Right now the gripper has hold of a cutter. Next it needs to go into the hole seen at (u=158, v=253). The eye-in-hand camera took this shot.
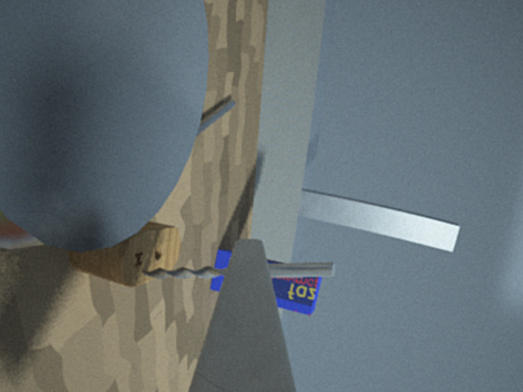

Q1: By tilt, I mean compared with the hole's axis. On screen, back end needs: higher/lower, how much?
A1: Lower, 13°
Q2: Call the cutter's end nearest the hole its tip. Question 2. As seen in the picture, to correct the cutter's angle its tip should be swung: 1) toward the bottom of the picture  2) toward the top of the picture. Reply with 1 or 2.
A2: 2
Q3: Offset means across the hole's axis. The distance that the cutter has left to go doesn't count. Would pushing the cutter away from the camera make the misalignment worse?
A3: No
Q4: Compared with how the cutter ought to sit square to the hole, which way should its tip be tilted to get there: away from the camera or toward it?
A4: Toward it
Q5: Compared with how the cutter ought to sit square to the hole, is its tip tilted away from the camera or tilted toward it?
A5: Away from the camera
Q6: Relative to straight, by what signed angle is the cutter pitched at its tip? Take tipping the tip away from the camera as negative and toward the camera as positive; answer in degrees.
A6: -13°
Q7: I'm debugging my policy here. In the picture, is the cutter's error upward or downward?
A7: Downward
